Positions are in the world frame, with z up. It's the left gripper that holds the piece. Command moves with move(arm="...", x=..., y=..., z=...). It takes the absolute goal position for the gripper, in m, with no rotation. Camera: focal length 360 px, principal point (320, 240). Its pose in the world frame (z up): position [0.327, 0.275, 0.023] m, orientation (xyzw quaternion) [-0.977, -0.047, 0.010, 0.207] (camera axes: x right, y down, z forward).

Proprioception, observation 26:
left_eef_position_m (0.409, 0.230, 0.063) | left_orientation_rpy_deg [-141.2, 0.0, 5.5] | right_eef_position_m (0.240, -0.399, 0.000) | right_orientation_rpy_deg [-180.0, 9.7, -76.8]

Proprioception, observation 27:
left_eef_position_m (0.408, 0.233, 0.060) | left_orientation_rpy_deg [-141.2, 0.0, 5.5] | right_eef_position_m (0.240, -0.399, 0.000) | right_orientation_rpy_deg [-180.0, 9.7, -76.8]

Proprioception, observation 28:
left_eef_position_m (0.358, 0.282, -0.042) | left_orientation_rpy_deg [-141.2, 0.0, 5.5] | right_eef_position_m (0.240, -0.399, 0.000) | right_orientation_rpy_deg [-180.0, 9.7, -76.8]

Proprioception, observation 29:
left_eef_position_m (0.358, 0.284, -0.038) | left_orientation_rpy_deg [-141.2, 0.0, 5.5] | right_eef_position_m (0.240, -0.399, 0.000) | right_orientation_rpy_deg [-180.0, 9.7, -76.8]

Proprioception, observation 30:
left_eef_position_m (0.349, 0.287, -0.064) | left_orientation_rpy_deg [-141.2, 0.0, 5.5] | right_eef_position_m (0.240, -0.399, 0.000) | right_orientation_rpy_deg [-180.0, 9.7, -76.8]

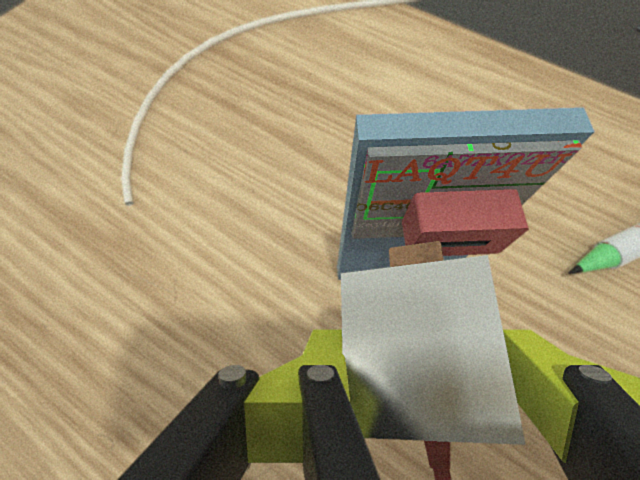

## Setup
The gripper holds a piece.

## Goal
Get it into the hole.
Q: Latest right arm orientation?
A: [-180.0, 9.7, -76.8]
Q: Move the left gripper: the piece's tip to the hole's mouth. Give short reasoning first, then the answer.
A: Now at (0.349, 0.287, -0.064)
Move by (0.012, 0.002, 0.000)
x: 0.349 + 0.012 = 0.361
y: 0.287 + 0.002 = 0.289
z: -0.064 + 0.000 = -0.064
Answer: move(arm="left", x=0.361, y=0.289, z=-0.064)
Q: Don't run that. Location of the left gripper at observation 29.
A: (0.358, 0.284, -0.038)
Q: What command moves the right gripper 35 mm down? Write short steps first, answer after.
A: Now at (0.240, -0.399, 0.000)
Move by (0.000, 0.000, -0.035)
x: 0.240 + 0.000 = 0.240
y: -0.399 + 0.000 = -0.399
z: 0.000 - 0.035 = -0.035
Answer: move(arm="right", x=0.240, y=-0.399, z=-0.035)
